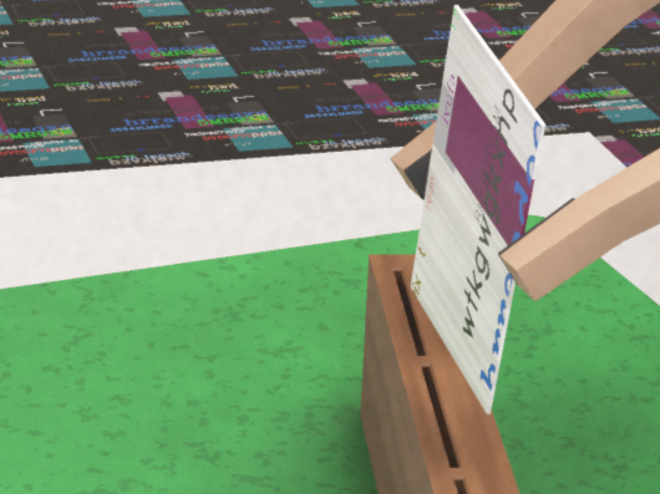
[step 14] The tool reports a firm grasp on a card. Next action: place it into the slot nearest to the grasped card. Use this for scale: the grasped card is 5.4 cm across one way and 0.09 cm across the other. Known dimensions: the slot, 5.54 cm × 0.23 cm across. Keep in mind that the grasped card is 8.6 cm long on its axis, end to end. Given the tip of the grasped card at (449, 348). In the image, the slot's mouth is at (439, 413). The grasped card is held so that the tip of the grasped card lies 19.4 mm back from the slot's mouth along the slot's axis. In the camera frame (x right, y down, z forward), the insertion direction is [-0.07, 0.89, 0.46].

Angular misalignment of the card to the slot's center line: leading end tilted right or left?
Left

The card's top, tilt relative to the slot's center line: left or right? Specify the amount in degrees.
4.4° right

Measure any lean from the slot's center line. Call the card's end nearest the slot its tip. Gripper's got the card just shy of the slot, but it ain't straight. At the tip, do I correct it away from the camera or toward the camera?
Toward

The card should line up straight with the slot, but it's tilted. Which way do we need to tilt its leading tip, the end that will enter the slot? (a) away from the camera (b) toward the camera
b

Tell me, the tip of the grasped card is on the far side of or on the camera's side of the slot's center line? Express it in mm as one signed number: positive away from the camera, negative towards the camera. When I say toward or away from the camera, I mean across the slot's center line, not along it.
-0.4

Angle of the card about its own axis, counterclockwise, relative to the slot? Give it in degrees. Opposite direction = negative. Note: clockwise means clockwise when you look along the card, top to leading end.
14.4

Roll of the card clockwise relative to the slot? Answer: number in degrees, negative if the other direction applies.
-14.4
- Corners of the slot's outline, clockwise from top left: (421, 364), (429, 364), (459, 466), (450, 466)
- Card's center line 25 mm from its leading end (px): (462, 270)
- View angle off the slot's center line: 61.4°
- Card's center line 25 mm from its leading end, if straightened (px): (455, 261)
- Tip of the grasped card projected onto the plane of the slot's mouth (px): (444, 414)
